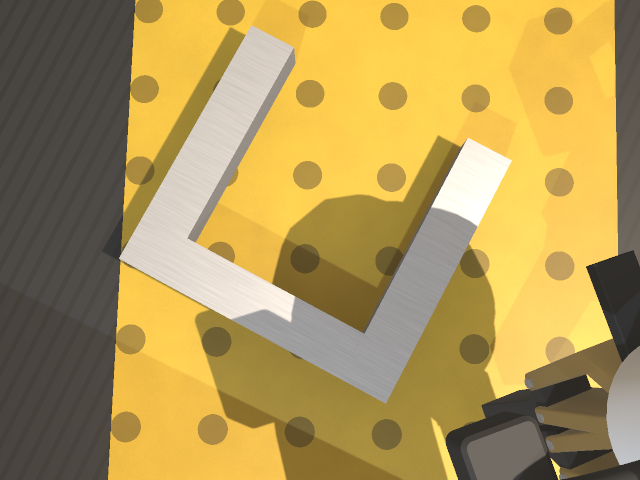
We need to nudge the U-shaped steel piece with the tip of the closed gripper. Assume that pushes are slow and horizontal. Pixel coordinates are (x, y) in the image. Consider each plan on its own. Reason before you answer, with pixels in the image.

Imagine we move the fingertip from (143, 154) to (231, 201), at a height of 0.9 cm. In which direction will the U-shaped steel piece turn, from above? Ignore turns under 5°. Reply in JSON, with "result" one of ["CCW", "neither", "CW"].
Center of mass: (303, 238)
Looking along the push, its line passes 0.1 cm right of the center of mass.
That leaves almost no lever to turn it.
Answer: {"result": "neither"}

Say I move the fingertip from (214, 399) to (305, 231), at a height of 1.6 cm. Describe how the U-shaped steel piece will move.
Center of mass: (303, 238)
The line of the push goes through the center of mass.
That leaves almost no lever to turn it.
Answer: It slides along with almost no turn.

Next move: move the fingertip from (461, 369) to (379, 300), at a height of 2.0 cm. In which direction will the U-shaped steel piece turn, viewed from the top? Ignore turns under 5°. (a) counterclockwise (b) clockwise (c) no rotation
Center of mass: (303, 238)
The line of the push goes through the center of mass.
That leaves almost no lever to turn it.
Answer: c

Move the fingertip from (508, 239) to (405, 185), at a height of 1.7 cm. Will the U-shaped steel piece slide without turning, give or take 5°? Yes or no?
Center of mass: (303, 238)
Looking along the push, its line passes 5.0 cm right of the center of mass.
Pushing on the right turns it counterclockwise.
Answer: No

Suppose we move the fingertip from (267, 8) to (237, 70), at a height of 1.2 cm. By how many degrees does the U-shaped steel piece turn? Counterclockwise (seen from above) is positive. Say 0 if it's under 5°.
Center of mass: (303, 238)
Looking along the push, its line passes 7.1 cm right of the center of mass.
Pushing on the right turns it counterclockwise.
Answer: 10

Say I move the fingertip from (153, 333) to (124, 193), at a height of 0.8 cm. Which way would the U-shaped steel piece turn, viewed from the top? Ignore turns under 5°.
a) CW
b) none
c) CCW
Center of mass: (303, 238)
Looking along the push, its line passes 8.8 cm left of the center of mass.
Pushing on the left turns it clockwise.
Answer: a

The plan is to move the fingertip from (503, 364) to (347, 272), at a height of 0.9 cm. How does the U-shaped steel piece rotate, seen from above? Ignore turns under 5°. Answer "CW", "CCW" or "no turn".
Center of mass: (303, 238)
Looking along the push, its line passes 0.3 cm left of the center of mass.
That leaves almost no lever to turn it.
Answer: no turn

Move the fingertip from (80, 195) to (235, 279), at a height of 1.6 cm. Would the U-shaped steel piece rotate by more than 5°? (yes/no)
Center of mass: (303, 238)
Looking along the push, its line passes 3.6 cm right of the center of mass.
Pushing on the right turns it counterclockwise.
Answer: yes
